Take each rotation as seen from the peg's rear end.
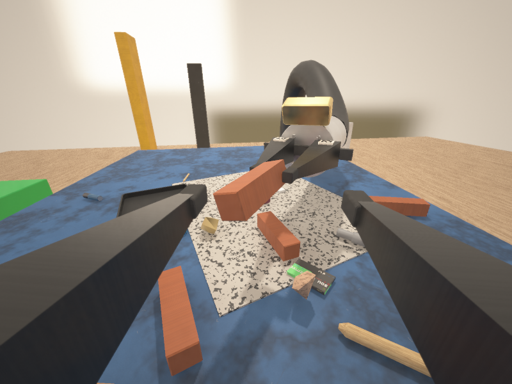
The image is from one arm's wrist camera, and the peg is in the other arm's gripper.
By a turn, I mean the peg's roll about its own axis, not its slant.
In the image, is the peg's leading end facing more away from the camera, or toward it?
Toward
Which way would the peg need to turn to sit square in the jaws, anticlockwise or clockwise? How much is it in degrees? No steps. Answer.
Anticlockwise, 15°
